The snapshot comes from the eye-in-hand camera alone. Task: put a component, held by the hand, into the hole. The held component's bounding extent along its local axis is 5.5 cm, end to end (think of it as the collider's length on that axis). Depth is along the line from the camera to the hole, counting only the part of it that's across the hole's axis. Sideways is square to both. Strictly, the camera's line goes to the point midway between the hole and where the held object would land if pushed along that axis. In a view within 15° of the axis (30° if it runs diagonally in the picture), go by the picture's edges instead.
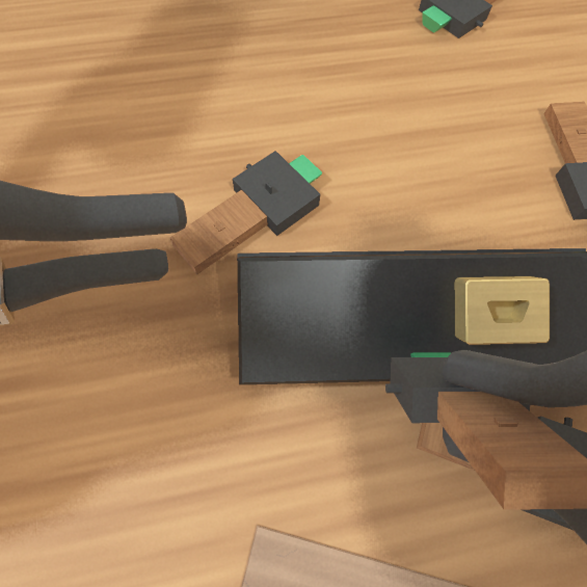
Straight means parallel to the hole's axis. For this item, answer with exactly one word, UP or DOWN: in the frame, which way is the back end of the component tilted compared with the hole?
DOWN
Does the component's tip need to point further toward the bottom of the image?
Yes
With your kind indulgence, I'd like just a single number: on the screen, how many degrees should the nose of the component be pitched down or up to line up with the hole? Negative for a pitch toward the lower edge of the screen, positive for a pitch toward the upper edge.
-4°
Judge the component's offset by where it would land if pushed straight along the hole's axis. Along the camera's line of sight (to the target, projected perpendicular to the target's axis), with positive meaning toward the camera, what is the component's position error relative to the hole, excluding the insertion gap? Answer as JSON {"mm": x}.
{"mm": 12.4}
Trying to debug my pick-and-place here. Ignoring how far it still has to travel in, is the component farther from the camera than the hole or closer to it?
Closer
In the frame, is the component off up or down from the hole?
down
